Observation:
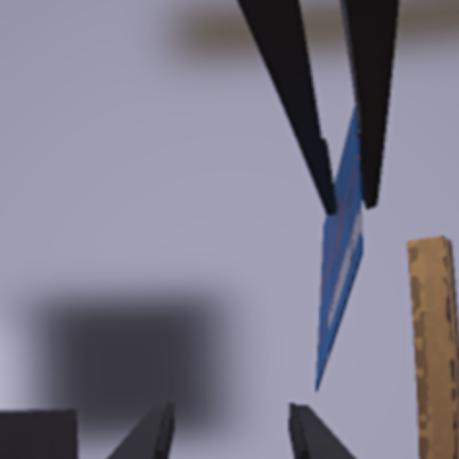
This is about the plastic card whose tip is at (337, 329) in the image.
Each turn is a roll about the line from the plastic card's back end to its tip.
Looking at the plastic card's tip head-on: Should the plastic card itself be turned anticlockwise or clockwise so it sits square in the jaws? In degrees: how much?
anticlockwise, 19°

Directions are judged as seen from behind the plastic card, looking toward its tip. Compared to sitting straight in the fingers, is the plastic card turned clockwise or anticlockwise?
anticlockwise
